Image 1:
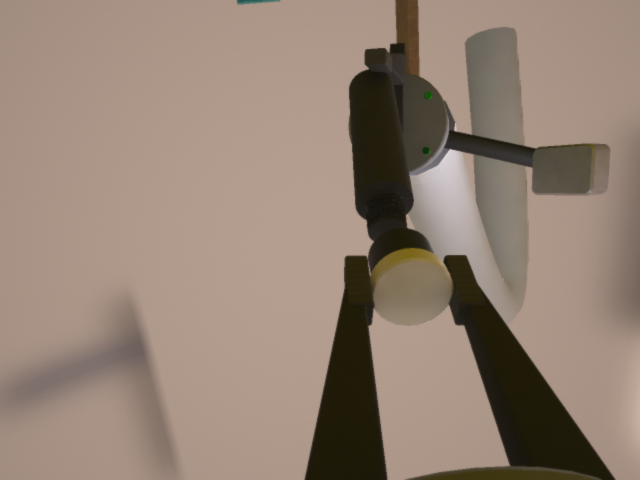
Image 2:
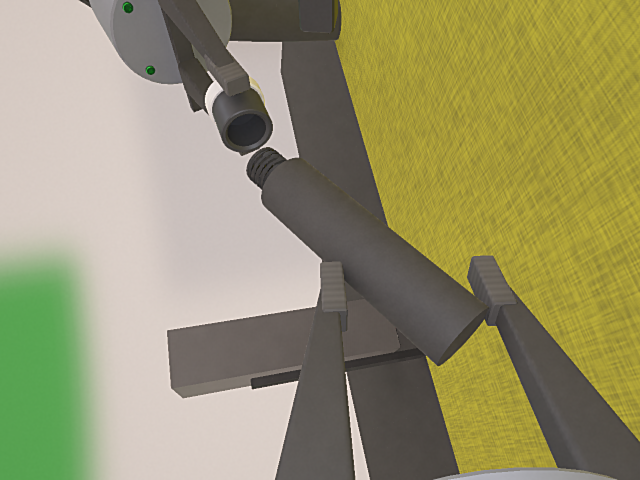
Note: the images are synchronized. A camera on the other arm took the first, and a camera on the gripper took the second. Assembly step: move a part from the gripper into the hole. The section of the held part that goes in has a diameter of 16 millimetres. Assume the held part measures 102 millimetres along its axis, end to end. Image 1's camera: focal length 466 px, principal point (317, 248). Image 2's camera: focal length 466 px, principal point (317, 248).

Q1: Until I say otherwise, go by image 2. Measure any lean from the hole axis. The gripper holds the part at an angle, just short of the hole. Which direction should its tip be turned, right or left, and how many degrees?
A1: Right, 21 degrees

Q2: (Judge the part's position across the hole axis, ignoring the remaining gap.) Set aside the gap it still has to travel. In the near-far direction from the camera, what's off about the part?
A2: It's too far from the camera.

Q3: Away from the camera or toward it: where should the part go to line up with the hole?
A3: Toward it

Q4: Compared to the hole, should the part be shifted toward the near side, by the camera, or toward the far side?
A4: Toward the near side, 2 mm.
